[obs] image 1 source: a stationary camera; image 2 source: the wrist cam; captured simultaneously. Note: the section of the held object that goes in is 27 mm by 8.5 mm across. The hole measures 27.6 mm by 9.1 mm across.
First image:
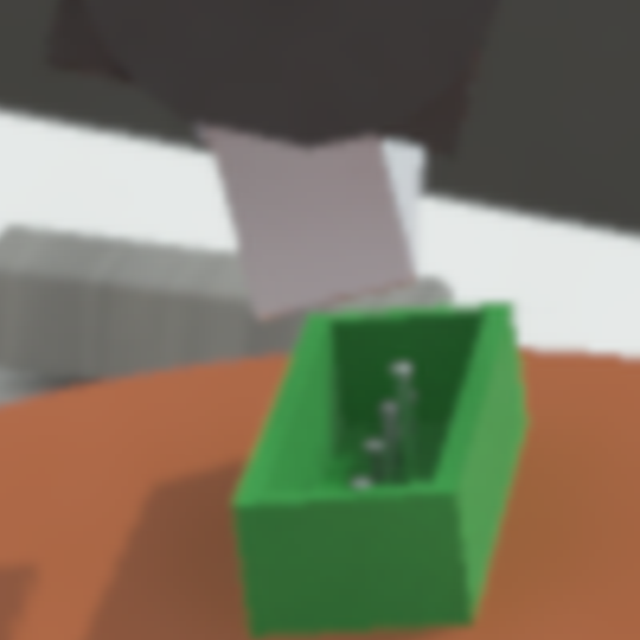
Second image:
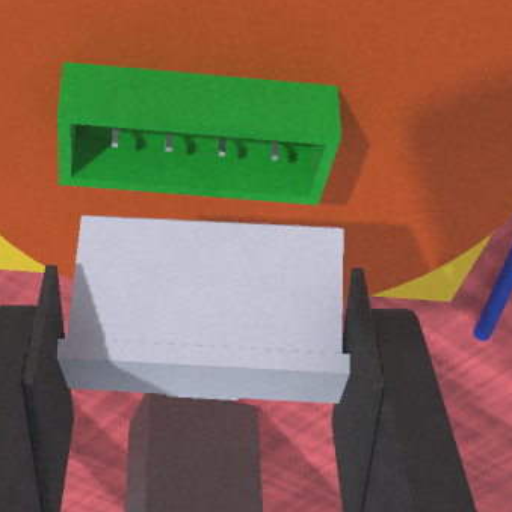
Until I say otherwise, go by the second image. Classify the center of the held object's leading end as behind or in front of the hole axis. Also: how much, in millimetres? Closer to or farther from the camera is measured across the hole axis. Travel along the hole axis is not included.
Behind, 1 mm
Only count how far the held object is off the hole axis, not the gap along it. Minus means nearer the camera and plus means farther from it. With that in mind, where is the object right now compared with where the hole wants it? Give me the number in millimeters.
+1 mm
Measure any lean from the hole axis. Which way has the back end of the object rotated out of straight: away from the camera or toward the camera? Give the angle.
Away from the camera, 8°
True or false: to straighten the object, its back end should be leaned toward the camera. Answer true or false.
true
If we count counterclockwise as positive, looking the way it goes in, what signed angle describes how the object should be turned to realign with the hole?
-7°
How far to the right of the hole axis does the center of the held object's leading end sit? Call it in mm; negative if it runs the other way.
2
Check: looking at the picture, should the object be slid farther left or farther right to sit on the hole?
Farther left
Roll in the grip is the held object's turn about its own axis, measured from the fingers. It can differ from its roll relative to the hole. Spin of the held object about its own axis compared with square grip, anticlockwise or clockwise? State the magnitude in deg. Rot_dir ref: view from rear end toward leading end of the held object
Anticlockwise, 1°
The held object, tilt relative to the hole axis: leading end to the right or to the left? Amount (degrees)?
Right, 3°
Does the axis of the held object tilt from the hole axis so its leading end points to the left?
No
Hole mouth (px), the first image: (379, 398)
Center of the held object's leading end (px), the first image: (343, 235)
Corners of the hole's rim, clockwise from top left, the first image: (329, 320), (487, 309), (433, 483), (261, 494)
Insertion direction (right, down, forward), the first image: [0.12, 0.94, 0.31]
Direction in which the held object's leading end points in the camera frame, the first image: [0.25, 0.94, 0.25]
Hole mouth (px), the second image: (195, 162)
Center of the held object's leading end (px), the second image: (211, 239)
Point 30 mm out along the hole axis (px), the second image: (189, 402)
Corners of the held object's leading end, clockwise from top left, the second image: (81, 213), (343, 226), (334, 263), (91, 251)
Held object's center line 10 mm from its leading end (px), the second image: (206, 324)
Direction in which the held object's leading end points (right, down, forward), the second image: [0.07, -0.93, 0.36]
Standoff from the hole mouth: 10 mm
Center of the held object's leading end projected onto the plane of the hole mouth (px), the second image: (212, 166)
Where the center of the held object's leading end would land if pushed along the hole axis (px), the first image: (364, 411)
